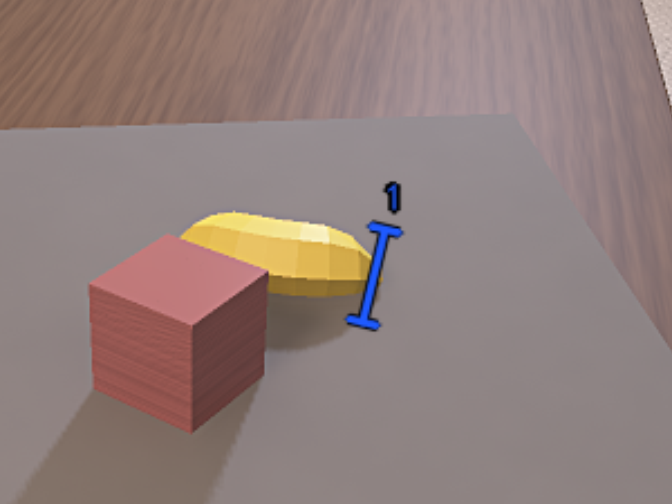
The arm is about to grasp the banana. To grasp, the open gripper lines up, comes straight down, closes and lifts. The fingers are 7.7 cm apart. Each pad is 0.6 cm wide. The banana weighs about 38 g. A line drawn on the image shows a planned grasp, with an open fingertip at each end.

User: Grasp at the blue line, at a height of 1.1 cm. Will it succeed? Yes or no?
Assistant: No
